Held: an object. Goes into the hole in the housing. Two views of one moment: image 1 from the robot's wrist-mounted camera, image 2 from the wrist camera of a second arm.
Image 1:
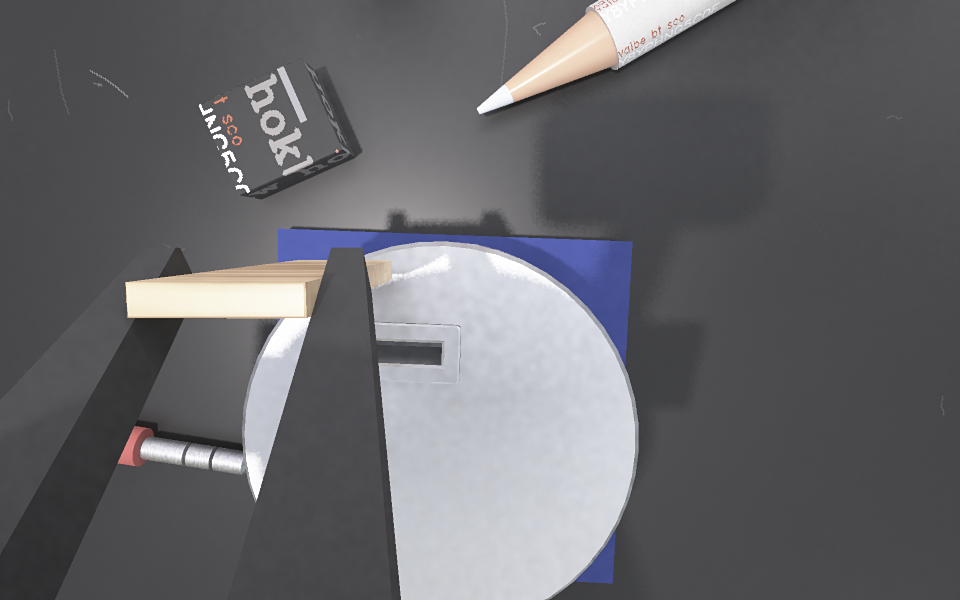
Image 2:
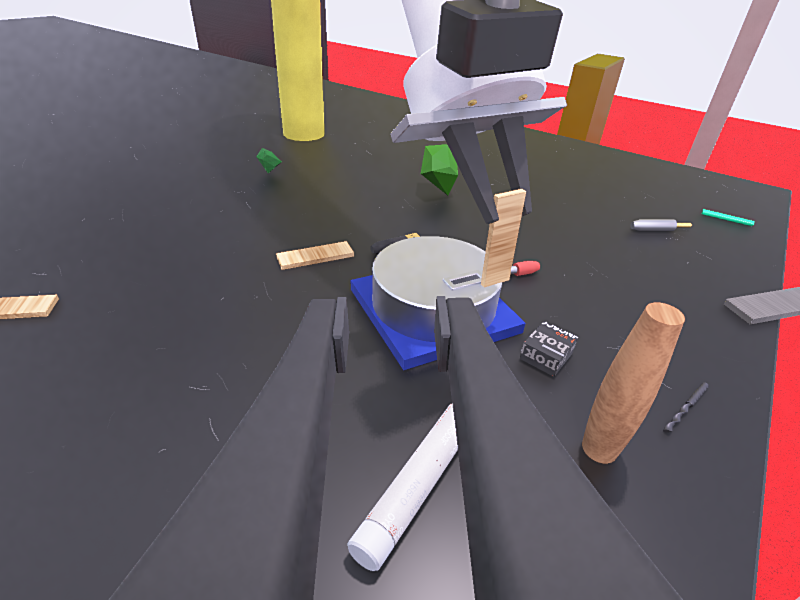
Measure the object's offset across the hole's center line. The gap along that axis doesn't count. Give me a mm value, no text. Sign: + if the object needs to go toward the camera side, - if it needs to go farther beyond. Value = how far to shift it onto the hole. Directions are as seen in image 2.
-8.0

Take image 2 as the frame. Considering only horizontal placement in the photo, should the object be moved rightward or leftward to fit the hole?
It should be moved leftward.

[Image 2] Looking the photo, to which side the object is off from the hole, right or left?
Right

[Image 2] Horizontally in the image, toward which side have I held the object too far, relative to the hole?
The right.

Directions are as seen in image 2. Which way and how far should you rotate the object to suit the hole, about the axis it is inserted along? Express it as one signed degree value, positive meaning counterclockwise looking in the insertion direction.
-2°
